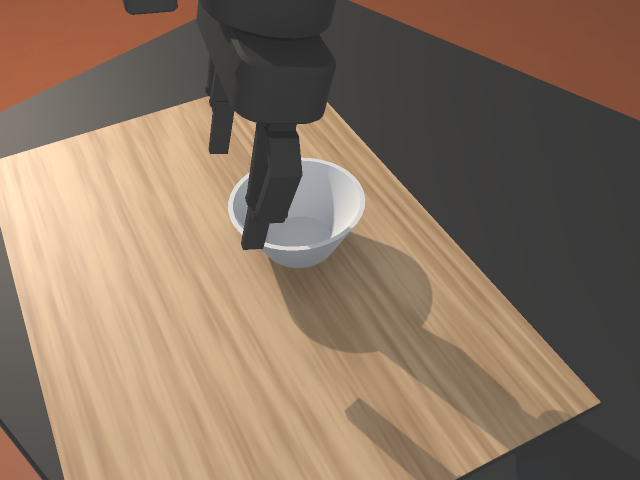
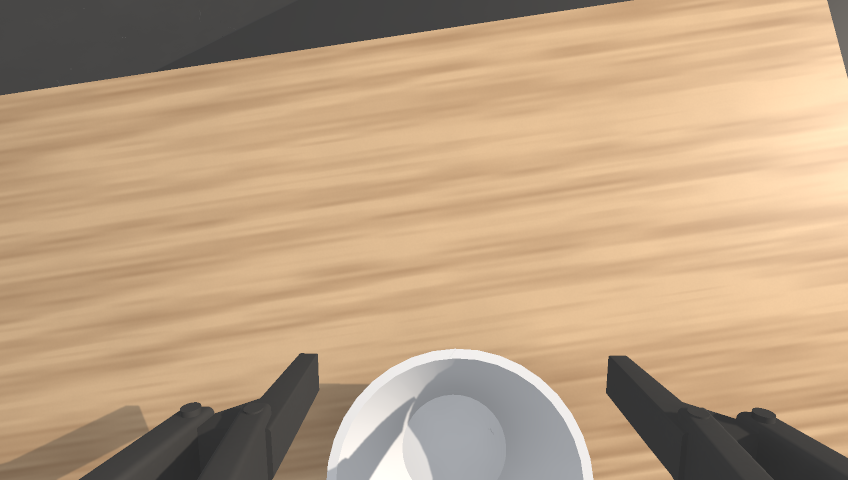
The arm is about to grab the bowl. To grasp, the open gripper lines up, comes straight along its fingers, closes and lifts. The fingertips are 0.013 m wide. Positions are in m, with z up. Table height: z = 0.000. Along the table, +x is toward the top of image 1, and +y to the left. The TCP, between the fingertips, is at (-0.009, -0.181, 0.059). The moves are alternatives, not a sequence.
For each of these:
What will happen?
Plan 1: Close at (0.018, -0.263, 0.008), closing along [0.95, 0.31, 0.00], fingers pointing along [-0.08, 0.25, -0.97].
A finger catches its edge, and pushes it aside.
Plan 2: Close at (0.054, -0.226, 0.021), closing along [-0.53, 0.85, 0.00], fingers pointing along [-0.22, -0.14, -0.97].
A finger hits the bowl on the way in.
